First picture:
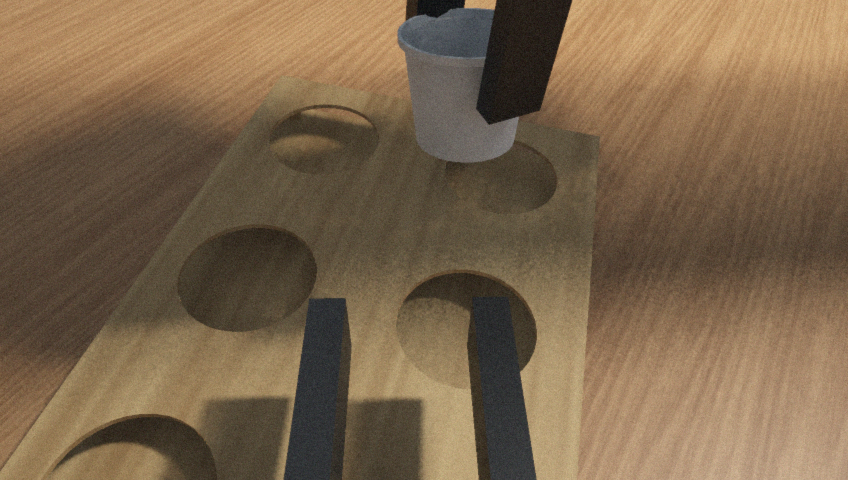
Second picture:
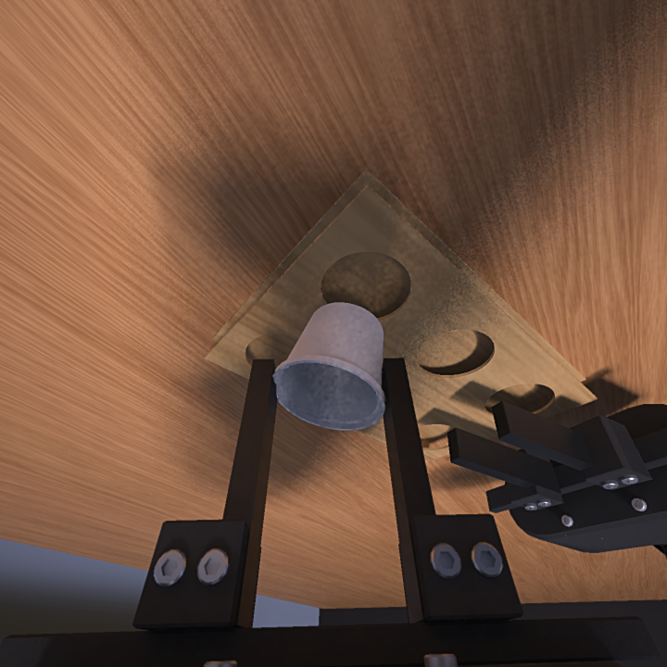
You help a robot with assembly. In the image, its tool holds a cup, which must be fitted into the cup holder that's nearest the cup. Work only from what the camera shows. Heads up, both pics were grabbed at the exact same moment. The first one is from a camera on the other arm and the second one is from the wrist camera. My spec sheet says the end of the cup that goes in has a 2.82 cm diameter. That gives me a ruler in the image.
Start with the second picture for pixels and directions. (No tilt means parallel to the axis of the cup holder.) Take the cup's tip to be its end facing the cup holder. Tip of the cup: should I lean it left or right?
Left.
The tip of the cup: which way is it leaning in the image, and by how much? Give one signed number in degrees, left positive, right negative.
-10.8°
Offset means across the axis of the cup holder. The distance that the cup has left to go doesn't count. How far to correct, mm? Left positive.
-7.5 mm
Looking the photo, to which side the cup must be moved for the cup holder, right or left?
Right
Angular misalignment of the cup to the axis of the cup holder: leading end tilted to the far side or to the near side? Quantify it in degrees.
far side, 1.4°
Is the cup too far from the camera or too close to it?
Too far from the camera, by 9.9 mm.
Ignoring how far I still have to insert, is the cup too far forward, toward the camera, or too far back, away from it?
It's too far back.
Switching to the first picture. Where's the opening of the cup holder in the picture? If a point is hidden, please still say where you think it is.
(501, 173)
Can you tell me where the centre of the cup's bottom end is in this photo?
(465, 136)
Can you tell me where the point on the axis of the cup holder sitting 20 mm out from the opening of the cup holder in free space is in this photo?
(512, 120)
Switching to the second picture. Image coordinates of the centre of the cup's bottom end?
(346, 331)
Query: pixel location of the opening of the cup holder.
(365, 290)
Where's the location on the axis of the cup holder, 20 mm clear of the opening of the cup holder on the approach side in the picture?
(367, 327)
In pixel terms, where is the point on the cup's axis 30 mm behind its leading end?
(327, 397)
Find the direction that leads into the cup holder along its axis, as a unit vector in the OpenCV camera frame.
[0.03, -0.71, 0.70]
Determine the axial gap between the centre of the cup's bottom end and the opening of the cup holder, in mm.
12.1 mm
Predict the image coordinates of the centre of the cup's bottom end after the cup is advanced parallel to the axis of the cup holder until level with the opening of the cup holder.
(346, 309)
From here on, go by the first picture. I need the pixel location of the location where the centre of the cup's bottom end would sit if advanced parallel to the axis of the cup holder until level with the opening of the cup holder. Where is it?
(460, 168)
